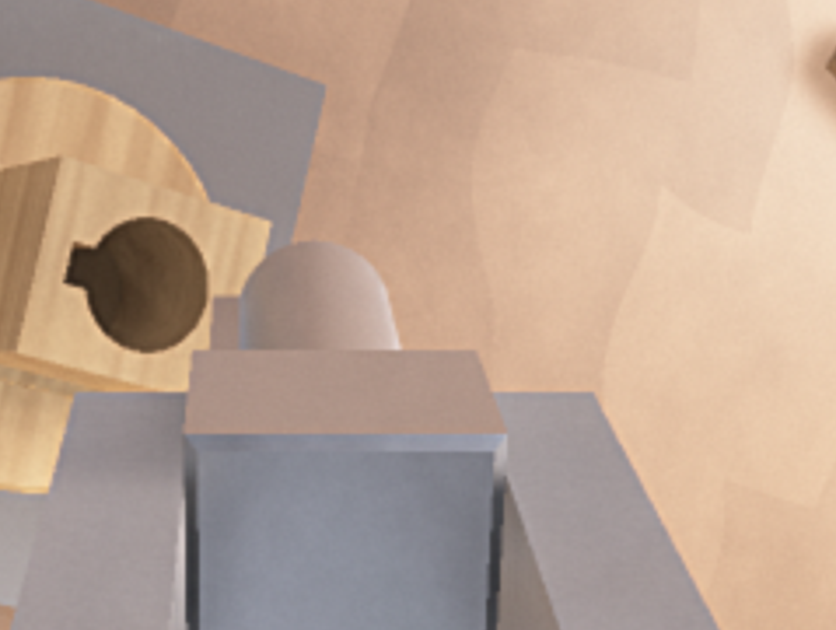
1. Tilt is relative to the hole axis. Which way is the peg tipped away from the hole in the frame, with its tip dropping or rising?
rising
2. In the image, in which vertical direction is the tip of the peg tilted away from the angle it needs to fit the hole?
Up
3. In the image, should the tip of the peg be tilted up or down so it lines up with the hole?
down
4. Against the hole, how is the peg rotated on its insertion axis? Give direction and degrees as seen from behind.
Anticlockwise 18°
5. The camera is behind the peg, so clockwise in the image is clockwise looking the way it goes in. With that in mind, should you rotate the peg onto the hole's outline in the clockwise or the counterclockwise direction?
Rotate it in the clockwise direction.
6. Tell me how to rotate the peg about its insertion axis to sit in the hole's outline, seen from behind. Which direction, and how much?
Clockwise, 18 degrees
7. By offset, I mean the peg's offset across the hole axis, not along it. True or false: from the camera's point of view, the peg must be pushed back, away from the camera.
True
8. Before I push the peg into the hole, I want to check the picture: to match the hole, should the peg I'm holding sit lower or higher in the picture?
higher
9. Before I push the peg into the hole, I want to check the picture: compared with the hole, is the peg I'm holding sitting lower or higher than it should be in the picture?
lower
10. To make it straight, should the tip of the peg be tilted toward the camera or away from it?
The tip should be tilted 27° toward the camera.
